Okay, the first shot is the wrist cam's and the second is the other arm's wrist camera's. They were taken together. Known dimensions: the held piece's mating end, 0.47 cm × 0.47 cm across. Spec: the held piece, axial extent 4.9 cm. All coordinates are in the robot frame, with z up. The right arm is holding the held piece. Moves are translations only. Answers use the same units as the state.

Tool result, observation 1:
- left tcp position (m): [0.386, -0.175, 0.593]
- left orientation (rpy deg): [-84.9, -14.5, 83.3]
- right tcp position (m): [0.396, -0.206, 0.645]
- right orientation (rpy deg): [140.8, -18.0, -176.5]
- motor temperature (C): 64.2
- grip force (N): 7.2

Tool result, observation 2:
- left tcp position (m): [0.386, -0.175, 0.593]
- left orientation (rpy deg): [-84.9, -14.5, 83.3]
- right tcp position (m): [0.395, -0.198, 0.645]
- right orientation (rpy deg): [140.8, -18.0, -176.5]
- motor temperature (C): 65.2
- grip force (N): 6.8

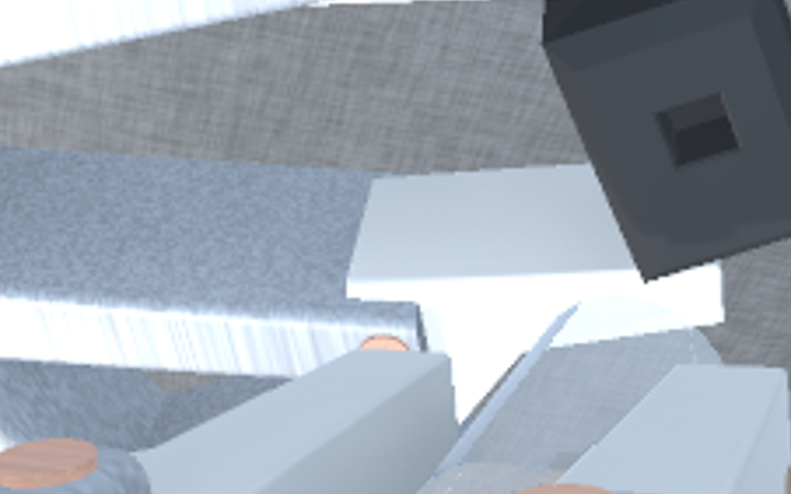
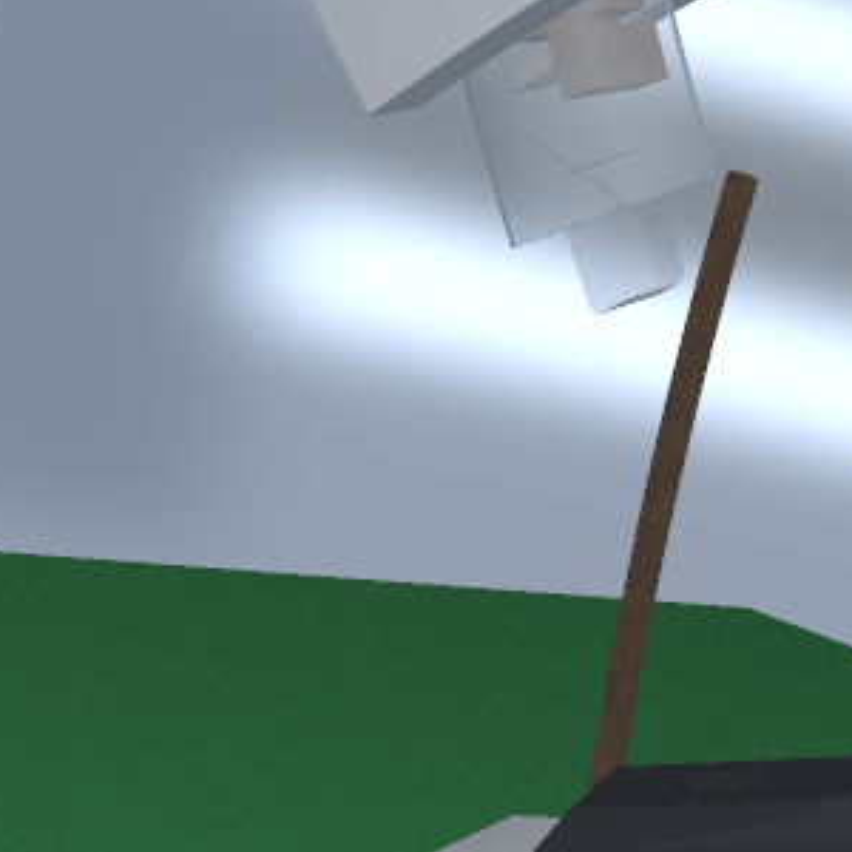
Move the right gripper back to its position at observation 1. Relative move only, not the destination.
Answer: [0.001, -0.008, 0.000]
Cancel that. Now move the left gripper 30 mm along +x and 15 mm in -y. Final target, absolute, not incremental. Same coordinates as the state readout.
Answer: [0.416, -0.190, 0.593]
